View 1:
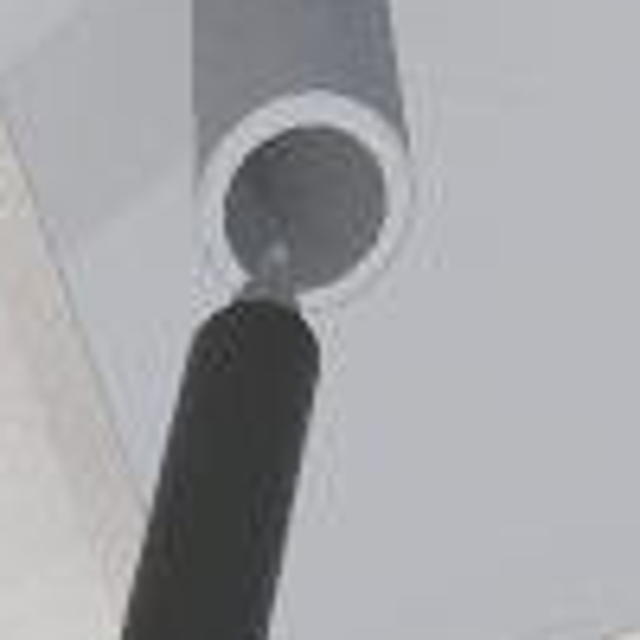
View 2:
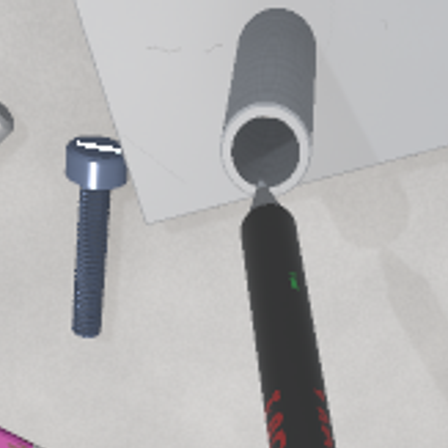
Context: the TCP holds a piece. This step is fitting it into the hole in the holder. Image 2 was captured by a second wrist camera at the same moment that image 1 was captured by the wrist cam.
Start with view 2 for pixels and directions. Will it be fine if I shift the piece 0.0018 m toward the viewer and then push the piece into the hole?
Not yet. Swing the piece's tail end 8° to the left and 8° toward the viewer, pivoting on its leading end. Then make that move, and push it straight in.
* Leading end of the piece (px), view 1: (278, 249)
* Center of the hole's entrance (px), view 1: (304, 209)
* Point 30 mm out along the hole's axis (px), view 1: (321, 422)
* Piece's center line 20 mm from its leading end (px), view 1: (236, 440)
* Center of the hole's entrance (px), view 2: (265, 152)
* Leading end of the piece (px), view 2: (260, 182)
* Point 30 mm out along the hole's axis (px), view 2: (255, 241)
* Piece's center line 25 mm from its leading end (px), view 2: (277, 285)
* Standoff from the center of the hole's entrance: 0.0065 m
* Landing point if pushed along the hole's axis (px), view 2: (262, 165)
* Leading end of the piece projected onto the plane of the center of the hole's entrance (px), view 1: (275, 206)
